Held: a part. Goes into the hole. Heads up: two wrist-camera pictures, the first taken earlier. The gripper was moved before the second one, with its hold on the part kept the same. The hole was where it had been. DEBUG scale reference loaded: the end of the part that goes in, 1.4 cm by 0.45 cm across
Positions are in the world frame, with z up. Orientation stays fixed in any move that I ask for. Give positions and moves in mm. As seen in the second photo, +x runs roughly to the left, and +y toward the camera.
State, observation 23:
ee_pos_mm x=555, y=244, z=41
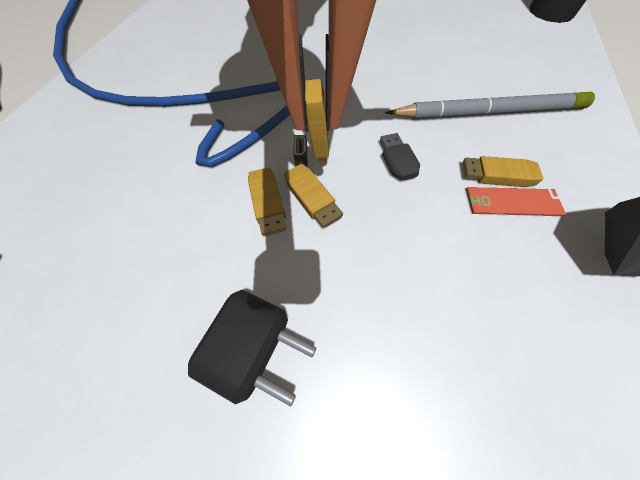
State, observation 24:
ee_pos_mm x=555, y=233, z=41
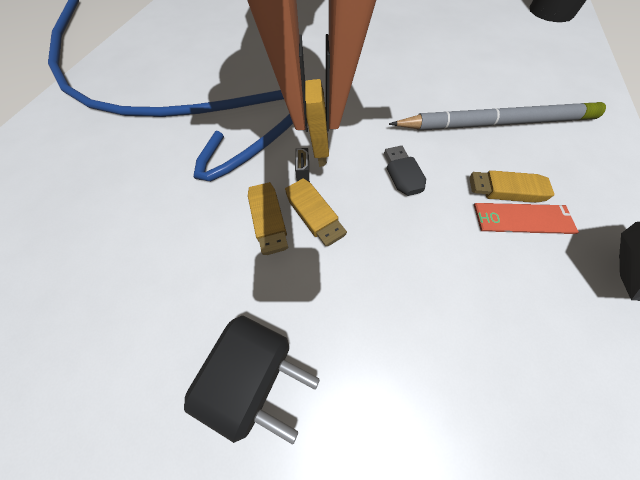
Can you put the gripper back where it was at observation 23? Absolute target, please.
x=555, y=244, z=41
